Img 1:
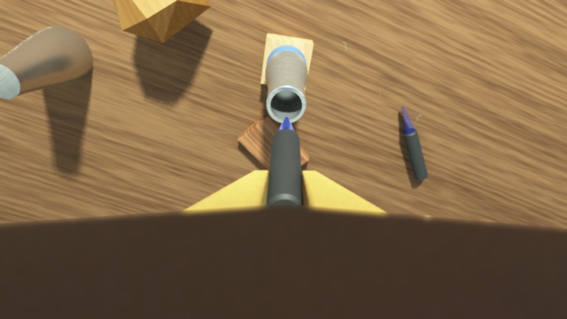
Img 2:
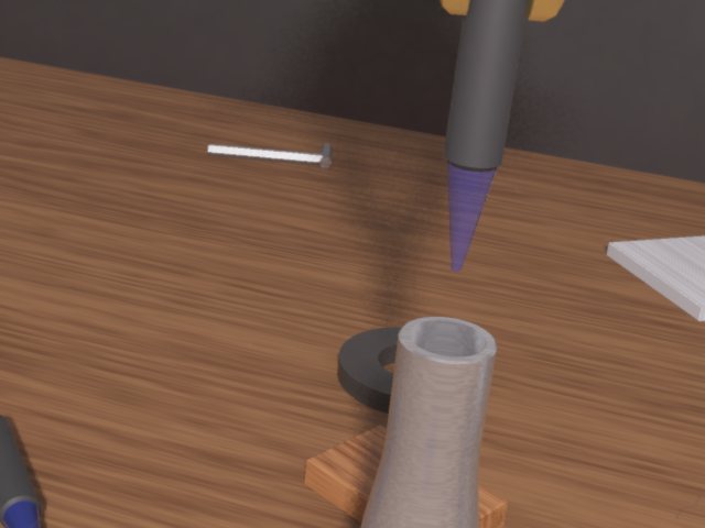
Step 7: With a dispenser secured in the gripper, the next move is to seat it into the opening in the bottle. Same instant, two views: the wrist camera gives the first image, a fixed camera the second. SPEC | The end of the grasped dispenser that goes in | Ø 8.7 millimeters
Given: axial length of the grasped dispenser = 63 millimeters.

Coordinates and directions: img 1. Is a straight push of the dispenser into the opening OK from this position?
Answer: Yes. It's lined up and straight, so push it straight in.
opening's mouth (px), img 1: x=286, y=105
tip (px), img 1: x=286, y=118
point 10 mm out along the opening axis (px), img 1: x=286, y=114
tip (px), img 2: x=455, y=269
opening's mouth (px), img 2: x=447, y=338
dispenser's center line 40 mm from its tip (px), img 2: x=489, y=50
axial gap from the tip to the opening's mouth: 14 mm
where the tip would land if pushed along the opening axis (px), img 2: x=446, y=336
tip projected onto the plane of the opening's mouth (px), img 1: x=286, y=107
